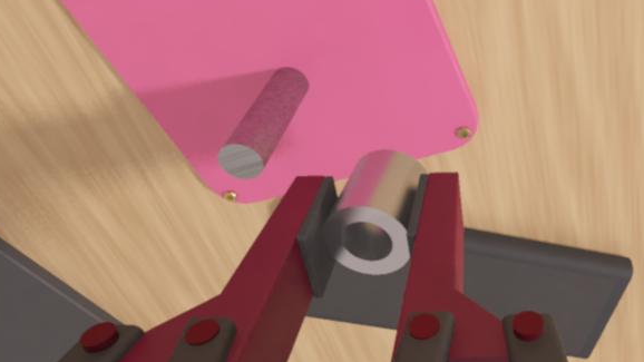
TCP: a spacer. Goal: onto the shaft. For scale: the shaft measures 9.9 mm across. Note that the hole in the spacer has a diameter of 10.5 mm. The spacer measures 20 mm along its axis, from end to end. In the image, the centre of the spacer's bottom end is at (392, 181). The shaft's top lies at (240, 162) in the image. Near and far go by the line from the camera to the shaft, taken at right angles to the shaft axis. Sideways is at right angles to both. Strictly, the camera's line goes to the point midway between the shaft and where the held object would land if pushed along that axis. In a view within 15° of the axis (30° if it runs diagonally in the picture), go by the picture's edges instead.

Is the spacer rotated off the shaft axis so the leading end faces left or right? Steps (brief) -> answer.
Leading end at (392, 181)
20 mm back along its center line: (367, 241)
If it were straight, that would be at (376, 243)
The difference has a component of 9.3 px left
At about 5.04 px/mm, that's 9.3 / 5.04 = 1.8 mm
Its back end leans asin(1.8 / 20) = 5° that way, so its leading end points right
Final answer: right
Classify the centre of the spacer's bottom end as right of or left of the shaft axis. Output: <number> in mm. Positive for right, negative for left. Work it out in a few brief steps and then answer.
Leading end at (392, 181), shaft at (240, 162)
Gap along the axis ≈ 1.8 mm
Pushed straight on, it lands at (394, 176)
Its miss has a component of 146.2 px right
Scale that way ≈ 4.58 px/mm
Offset = 146.2 / 4.58 = 31.9 mm
Final answer: 31.9
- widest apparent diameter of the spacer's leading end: 80 px
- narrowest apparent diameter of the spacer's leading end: 61 px
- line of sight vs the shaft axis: 43°
